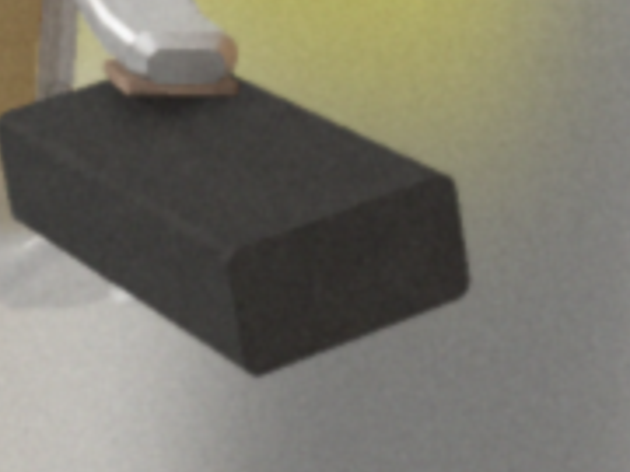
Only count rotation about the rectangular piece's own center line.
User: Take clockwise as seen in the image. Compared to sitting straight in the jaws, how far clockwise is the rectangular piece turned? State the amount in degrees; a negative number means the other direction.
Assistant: -15
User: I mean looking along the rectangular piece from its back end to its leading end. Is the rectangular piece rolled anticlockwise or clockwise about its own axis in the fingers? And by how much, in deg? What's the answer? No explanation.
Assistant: 15° clockwise
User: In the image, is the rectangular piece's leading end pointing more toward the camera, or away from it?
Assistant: Toward
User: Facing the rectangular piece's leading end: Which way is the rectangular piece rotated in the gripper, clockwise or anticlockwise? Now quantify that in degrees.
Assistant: 15° anticlockwise
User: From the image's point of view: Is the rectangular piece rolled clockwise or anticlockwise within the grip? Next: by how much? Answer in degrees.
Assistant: 15° anticlockwise
